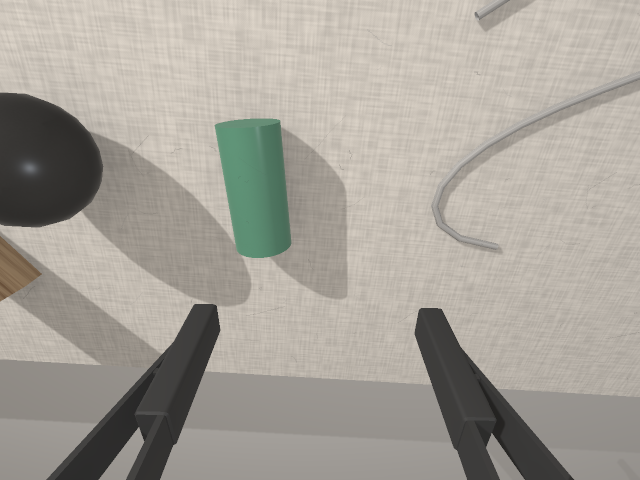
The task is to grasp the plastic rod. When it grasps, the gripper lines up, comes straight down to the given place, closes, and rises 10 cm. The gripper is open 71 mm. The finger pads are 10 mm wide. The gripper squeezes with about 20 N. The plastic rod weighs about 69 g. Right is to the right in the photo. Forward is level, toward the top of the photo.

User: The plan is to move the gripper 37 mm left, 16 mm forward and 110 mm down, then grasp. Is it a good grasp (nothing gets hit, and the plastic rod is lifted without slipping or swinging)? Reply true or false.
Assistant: true

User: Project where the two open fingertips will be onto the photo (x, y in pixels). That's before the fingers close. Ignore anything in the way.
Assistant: (204, 182) and (317, 185)
